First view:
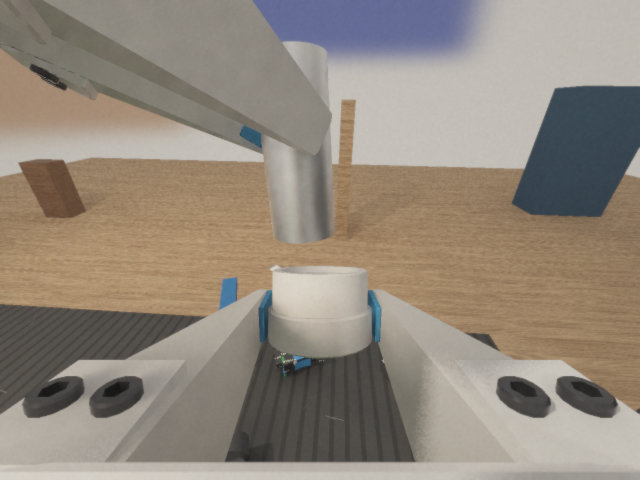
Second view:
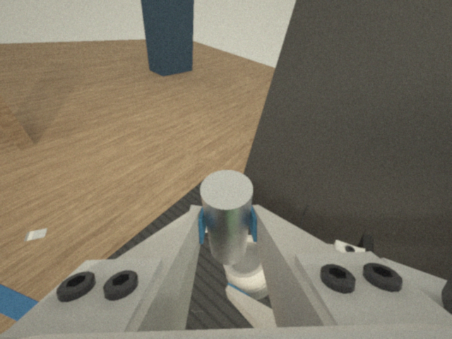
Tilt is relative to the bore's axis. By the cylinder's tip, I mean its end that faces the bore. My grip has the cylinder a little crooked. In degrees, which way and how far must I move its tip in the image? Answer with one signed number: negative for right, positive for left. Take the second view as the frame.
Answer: -10°

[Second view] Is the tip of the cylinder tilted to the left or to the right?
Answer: The tip is tilted to the left.

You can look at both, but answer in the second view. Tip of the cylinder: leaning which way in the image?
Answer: Left

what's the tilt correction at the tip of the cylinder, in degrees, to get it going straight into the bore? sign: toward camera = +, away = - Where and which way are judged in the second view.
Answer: +18°

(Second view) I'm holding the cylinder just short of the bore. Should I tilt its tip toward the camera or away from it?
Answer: Toward the camera.

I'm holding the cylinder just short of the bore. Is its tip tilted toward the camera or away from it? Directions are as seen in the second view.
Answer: Away from the camera.

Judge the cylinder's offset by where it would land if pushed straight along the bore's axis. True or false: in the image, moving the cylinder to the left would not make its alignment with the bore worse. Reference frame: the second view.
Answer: False

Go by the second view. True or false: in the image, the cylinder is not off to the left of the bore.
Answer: False
